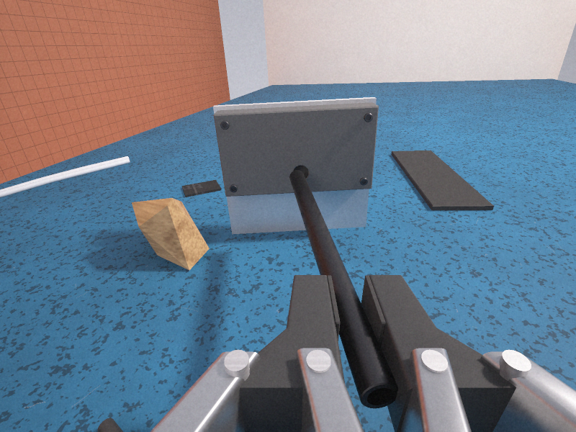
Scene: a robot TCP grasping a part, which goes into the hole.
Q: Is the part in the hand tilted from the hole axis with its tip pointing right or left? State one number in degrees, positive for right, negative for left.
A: -4.4

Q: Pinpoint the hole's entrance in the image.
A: (300, 173)

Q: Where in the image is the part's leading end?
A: (296, 177)

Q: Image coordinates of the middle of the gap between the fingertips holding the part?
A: (345, 298)

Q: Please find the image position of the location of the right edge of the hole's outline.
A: (308, 171)

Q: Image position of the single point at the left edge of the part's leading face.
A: (289, 178)

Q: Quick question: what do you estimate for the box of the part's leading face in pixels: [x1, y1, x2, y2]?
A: [289, 170, 304, 183]

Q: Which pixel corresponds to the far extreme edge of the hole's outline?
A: (302, 180)

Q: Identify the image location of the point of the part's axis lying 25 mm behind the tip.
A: (303, 195)

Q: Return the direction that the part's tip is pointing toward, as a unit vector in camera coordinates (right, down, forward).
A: [-0.11, -0.46, 0.88]

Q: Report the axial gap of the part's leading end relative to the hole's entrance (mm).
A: 11

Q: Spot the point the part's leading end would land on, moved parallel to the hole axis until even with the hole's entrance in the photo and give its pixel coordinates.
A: (295, 170)
